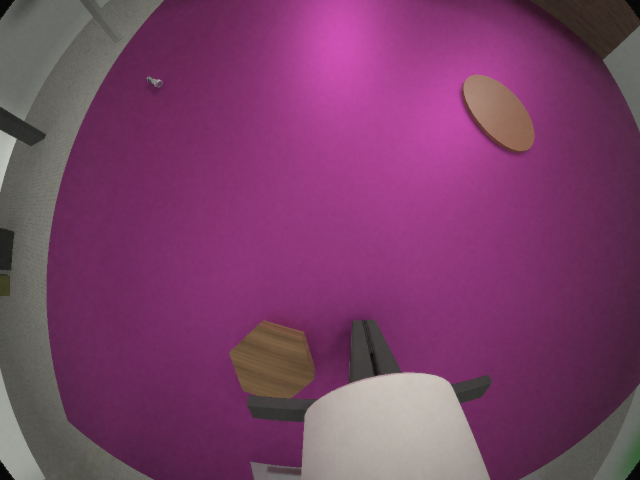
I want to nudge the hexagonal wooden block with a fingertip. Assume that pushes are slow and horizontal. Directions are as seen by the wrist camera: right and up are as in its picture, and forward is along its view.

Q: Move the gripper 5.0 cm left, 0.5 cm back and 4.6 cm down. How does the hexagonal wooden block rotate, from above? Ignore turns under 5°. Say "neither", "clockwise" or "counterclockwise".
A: clockwise
